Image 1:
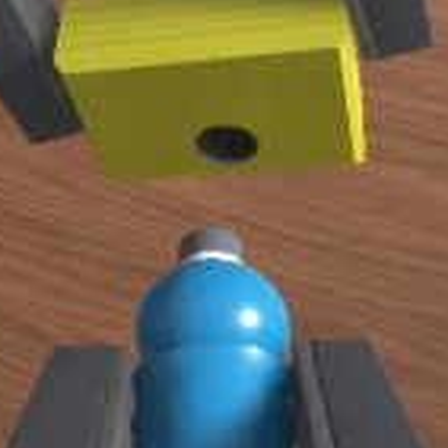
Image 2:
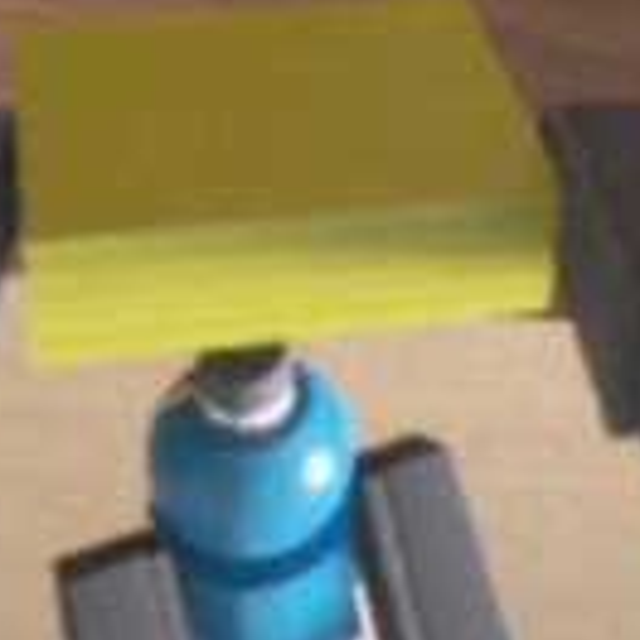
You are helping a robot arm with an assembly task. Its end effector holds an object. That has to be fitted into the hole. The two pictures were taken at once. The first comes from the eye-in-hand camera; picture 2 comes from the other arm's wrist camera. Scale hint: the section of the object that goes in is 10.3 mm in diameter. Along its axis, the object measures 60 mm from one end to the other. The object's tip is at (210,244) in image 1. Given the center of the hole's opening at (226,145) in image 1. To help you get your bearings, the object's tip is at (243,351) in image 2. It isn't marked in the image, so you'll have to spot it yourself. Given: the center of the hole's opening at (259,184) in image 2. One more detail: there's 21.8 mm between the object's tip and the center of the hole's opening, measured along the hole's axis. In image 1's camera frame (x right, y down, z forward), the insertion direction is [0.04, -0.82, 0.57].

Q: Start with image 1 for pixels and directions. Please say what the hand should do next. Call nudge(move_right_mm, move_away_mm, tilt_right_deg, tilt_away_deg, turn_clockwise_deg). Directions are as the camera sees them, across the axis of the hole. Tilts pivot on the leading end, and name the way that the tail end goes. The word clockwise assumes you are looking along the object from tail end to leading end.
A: nudge(2.0, 1.5, -4, 0, 0)
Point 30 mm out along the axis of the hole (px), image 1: (219,292)
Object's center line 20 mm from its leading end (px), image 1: (212,354)
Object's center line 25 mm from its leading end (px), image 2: (251,501)
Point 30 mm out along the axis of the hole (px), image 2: (252,389)
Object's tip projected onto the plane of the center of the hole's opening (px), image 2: (248,198)
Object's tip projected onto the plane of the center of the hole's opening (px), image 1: (216,139)

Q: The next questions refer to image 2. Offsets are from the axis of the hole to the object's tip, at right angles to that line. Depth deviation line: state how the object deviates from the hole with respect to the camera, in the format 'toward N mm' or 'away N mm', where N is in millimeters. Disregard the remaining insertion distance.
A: toward 2.2 mm
